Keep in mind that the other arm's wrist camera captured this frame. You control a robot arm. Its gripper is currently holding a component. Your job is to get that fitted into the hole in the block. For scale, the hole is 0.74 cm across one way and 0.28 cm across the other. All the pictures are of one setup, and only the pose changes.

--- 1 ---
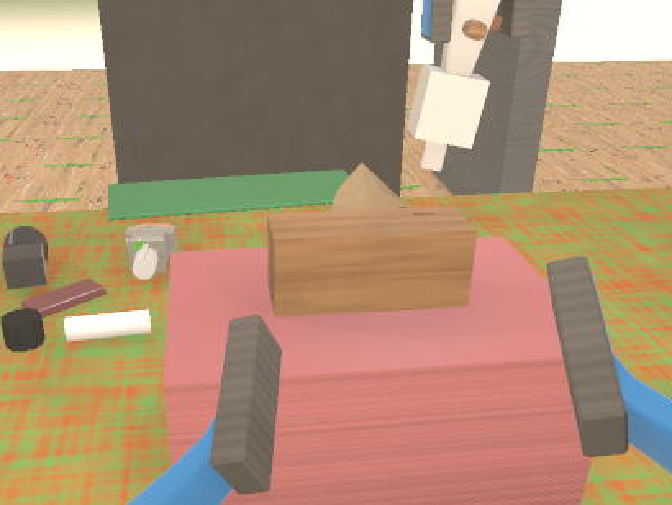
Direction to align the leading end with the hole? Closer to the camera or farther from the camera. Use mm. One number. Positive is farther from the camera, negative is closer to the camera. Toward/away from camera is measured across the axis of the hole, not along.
1.3
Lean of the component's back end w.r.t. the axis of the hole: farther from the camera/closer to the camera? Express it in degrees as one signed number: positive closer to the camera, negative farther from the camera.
-3.9

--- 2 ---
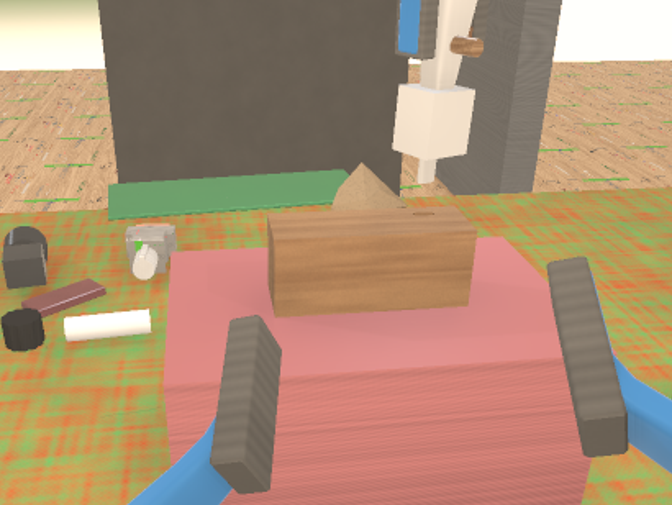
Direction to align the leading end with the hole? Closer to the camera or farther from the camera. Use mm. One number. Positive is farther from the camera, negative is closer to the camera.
-1.6
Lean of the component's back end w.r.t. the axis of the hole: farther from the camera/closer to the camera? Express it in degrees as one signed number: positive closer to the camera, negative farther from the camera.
-2.2

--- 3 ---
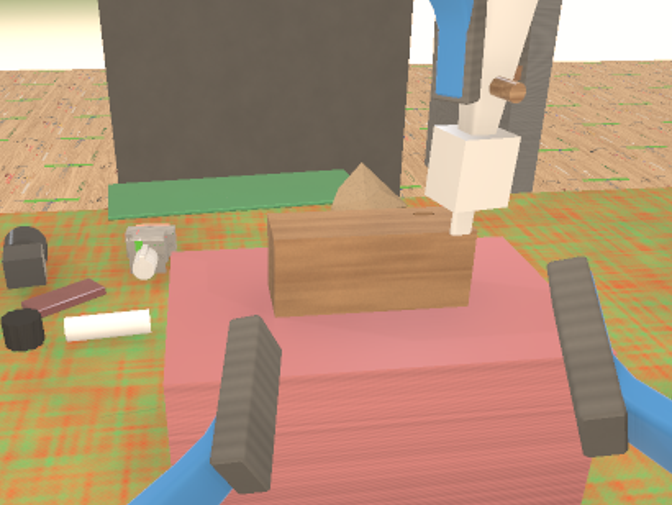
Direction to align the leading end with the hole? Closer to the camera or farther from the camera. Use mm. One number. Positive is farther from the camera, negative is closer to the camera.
28.1

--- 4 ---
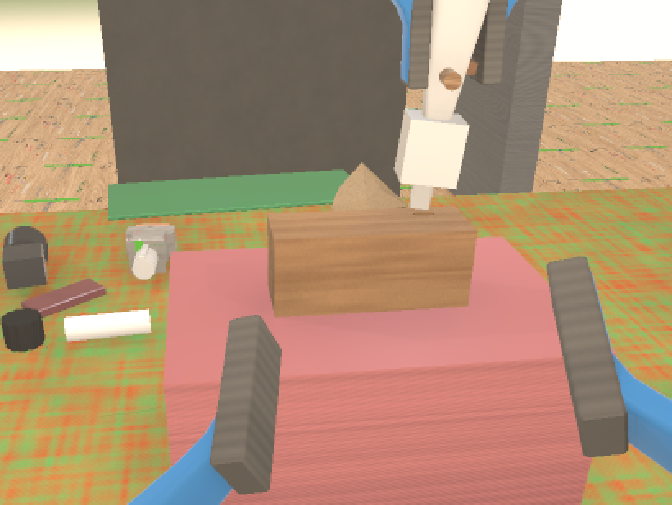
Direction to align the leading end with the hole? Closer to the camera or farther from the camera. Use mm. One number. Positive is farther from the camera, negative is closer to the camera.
-0.2
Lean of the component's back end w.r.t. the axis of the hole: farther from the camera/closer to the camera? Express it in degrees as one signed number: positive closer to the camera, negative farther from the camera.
-1.7

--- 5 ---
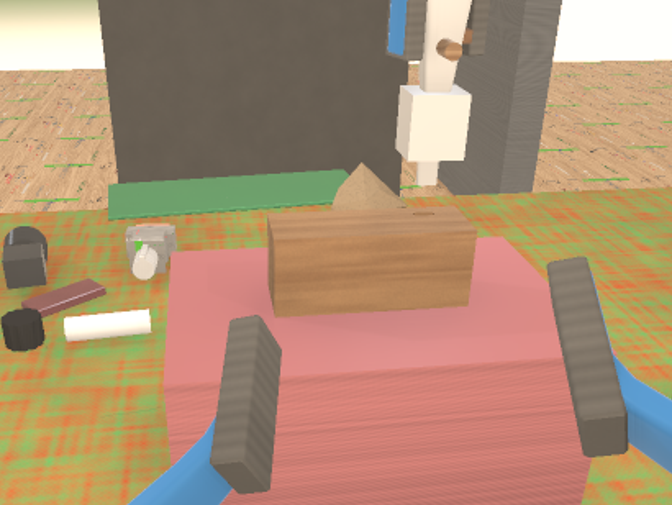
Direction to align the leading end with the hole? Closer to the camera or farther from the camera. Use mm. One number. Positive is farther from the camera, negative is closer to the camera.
0.0
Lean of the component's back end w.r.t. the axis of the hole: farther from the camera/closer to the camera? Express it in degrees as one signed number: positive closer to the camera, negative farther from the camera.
0.0

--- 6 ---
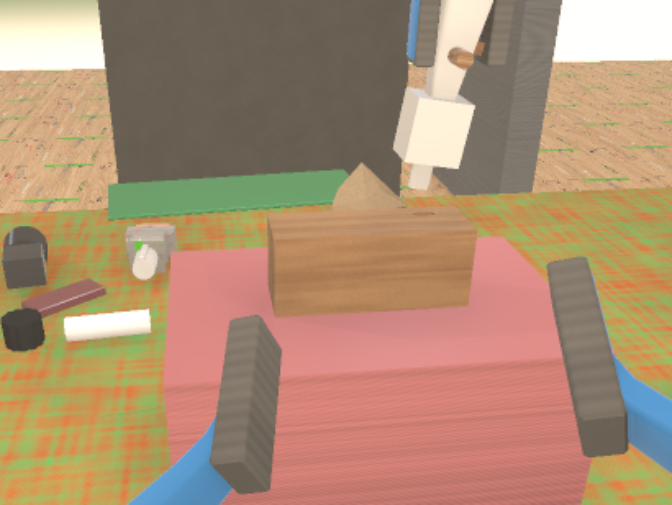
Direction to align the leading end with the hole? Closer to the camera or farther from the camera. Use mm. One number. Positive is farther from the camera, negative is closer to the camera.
-2.7
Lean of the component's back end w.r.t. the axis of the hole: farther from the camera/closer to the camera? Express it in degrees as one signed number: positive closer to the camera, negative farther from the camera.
-2.3

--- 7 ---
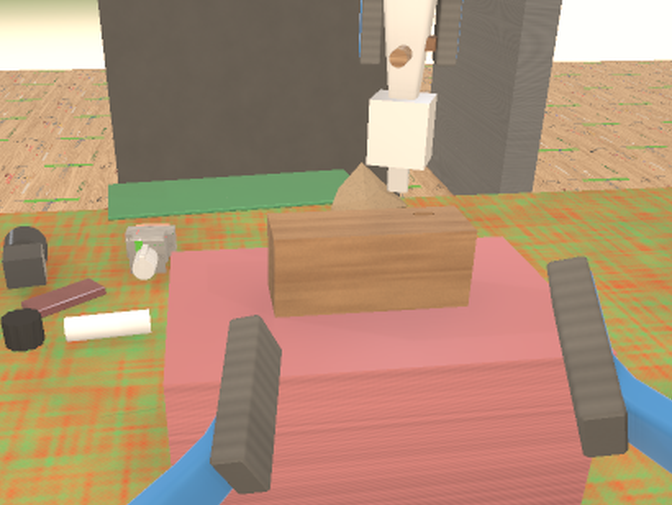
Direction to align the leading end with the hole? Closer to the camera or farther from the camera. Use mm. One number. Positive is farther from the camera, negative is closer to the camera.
2.9
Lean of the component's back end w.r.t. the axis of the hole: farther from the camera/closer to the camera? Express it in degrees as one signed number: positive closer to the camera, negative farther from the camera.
0.0

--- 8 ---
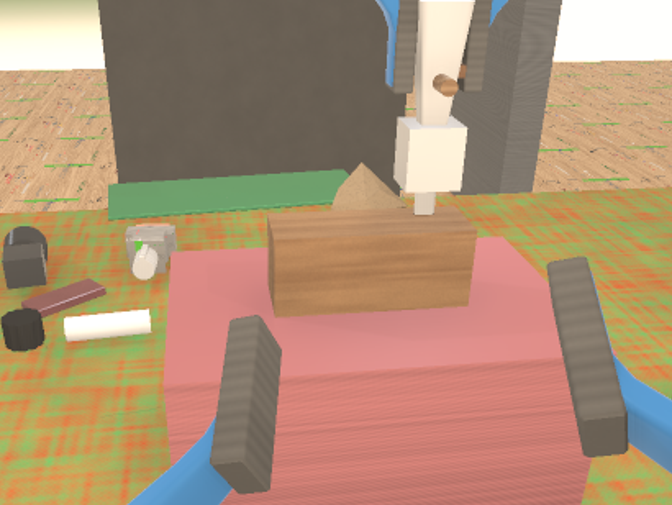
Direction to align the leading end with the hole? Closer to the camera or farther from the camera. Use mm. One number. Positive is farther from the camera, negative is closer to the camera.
0.0
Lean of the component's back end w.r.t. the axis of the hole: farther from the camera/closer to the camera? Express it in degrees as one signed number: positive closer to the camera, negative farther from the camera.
0.0
